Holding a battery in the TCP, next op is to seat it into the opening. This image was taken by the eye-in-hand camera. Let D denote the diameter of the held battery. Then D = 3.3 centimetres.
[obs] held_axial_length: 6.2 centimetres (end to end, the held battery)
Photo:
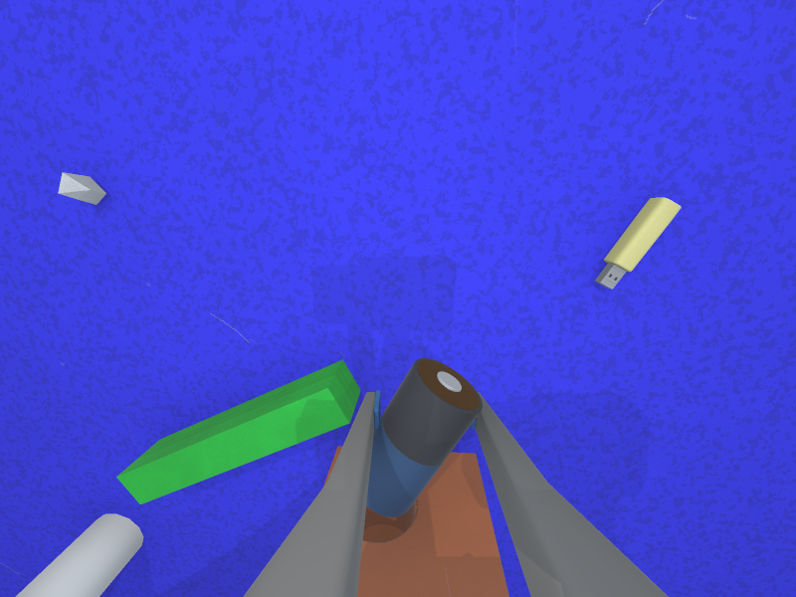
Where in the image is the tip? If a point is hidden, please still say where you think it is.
(382, 481)
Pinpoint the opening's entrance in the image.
(379, 502)
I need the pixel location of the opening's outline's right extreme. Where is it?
(415, 500)
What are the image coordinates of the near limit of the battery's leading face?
(382, 516)
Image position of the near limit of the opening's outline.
(380, 540)
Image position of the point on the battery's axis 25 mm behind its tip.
(407, 443)
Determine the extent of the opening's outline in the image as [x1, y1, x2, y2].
[343, 472, 415, 540]
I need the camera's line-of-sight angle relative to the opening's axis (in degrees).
40
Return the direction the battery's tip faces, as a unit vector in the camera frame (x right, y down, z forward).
[-0.47, 0.84, 0.27]
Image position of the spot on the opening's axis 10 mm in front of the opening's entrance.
(379, 486)
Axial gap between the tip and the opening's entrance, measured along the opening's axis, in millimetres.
13.5 mm
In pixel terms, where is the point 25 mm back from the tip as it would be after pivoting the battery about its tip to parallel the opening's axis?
(381, 437)
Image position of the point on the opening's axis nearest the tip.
(379, 480)
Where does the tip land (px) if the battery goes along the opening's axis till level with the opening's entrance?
(382, 503)
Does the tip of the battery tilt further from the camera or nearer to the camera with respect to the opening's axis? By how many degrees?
4 degrees further
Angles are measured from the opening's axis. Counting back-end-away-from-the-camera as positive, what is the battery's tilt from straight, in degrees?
-4 degrees
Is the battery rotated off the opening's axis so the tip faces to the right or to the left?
left
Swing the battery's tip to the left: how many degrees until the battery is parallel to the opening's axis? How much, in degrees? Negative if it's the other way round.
-28
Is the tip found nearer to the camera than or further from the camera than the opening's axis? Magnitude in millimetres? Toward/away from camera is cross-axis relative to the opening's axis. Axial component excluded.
0.3 mm nearer
